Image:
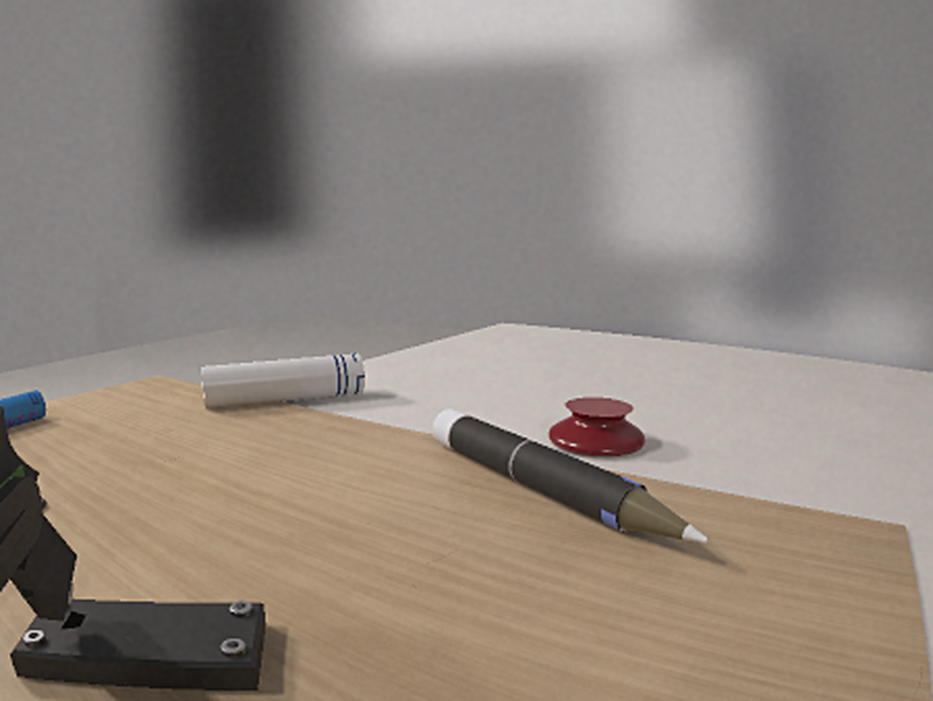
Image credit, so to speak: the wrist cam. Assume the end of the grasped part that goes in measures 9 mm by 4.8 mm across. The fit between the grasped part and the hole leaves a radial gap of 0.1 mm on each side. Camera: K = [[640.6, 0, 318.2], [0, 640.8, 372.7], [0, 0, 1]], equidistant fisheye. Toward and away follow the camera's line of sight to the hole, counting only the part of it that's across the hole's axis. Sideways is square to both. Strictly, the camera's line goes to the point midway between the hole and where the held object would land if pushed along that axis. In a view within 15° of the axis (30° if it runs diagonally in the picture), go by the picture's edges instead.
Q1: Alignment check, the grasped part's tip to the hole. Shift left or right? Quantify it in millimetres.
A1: Right, 0.5 mm

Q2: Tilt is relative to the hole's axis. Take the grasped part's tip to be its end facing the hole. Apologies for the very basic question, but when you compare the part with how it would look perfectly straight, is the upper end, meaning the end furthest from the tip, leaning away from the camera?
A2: No

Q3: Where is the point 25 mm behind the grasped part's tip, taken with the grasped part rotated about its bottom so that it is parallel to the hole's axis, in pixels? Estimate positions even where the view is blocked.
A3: x=48, y=511

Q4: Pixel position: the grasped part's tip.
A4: x=67, y=597

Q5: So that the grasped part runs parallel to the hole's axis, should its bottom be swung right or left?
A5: Left

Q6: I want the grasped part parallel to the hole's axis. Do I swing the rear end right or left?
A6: Right

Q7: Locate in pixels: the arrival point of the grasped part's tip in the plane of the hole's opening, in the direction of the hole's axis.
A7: x=72, y=618

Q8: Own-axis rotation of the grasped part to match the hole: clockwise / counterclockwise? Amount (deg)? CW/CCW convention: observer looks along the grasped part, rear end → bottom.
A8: Can't tell exactly from this view: somewhere between 4.0 degrees clockwise and 23.0 degrees counterclockwise. A closer look or another angle would help.

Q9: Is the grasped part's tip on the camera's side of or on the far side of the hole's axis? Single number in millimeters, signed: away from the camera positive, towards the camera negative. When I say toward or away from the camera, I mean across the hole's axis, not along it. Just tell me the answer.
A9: 1.2

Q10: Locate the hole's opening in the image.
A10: x=74, y=620

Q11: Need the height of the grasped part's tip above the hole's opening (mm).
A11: 6.8 mm

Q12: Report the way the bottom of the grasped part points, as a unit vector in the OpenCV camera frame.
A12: [-0.01, 0.68, 0.74]

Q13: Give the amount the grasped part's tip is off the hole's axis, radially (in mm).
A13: 1.3 mm
